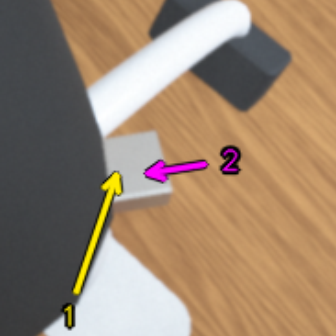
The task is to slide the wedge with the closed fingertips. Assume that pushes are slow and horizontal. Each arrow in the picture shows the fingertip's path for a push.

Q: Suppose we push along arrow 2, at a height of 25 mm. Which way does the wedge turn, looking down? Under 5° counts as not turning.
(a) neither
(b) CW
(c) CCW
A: a
